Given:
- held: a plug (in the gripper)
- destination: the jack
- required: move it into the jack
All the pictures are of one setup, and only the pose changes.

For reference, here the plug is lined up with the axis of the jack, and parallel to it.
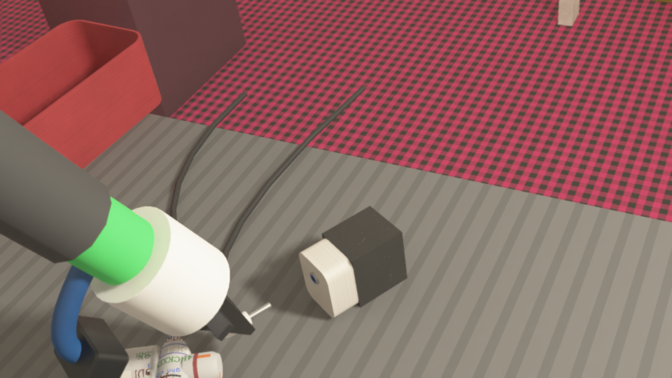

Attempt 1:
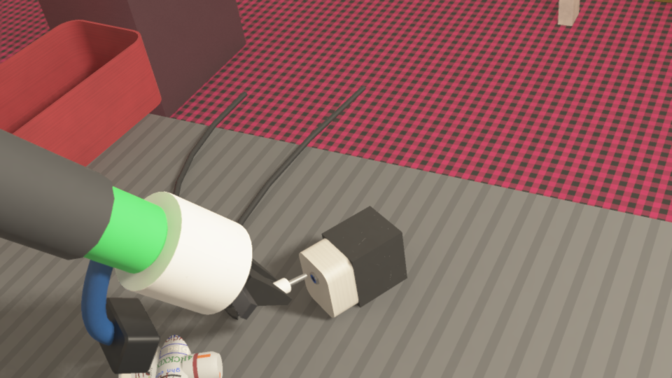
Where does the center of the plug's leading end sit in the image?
(306, 275)

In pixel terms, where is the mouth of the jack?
(313, 278)

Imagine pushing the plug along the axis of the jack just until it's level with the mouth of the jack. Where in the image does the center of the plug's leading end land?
(311, 272)

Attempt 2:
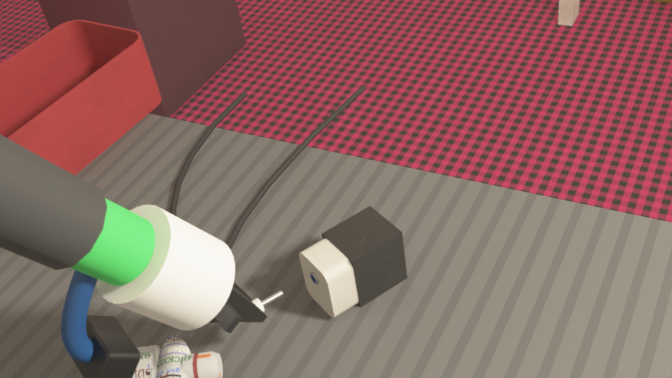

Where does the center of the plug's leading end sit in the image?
(282, 292)

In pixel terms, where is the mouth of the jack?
(313, 278)

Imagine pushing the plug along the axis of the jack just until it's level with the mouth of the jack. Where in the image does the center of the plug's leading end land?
(311, 275)

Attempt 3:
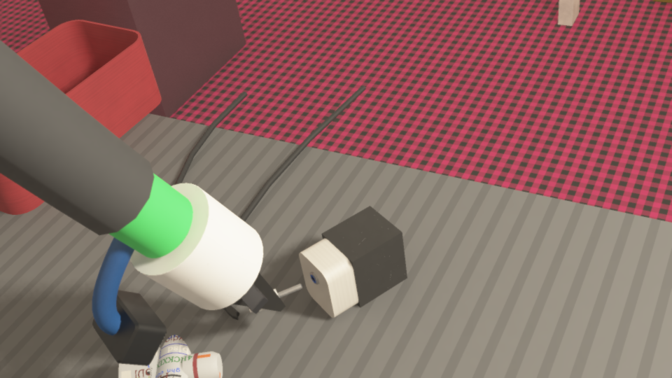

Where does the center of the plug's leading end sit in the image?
(301, 285)

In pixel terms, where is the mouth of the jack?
(313, 278)

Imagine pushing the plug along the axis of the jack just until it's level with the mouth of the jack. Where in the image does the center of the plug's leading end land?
(313, 279)

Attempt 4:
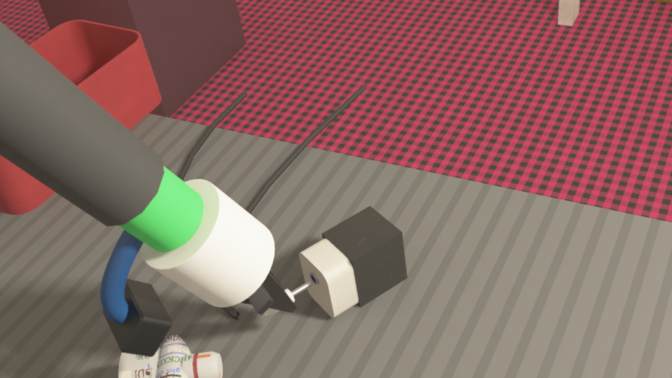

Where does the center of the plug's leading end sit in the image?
(311, 282)

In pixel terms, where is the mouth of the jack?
(313, 278)

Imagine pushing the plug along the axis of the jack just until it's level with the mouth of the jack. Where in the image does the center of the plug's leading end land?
(314, 280)

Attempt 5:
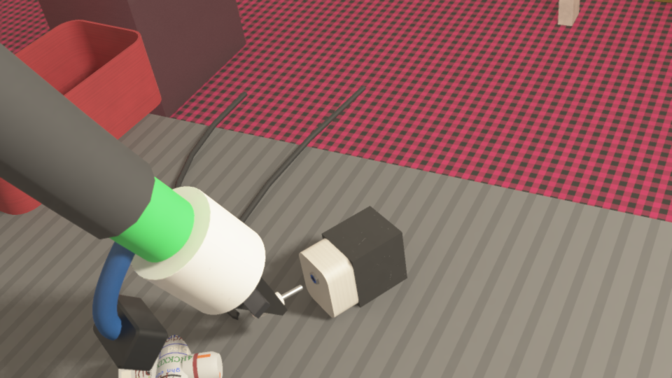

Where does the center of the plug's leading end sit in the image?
(301, 286)

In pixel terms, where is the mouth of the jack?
(313, 278)

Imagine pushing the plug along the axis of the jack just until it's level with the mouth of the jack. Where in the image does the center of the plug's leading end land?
(313, 280)

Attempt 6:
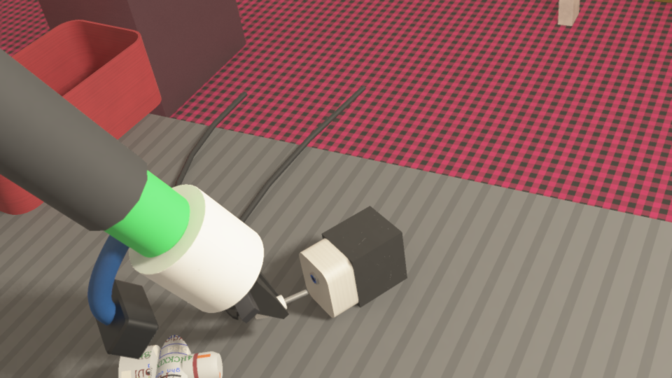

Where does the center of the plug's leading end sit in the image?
(307, 291)

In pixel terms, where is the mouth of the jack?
(313, 278)

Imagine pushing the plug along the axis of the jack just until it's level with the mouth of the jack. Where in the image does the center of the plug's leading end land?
(318, 285)

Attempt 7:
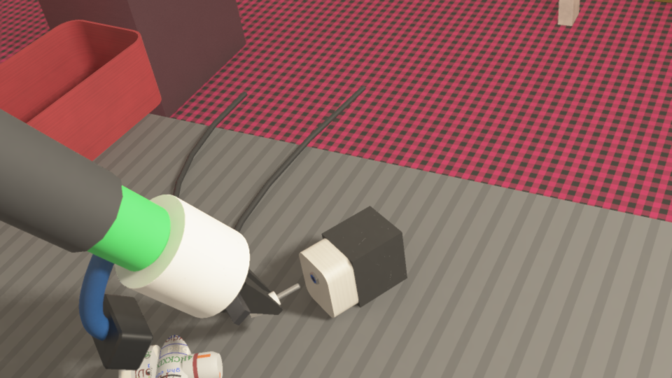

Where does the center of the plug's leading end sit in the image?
(299, 285)

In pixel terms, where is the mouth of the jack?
(313, 278)

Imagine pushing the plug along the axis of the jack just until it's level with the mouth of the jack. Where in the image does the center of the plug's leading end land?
(312, 277)
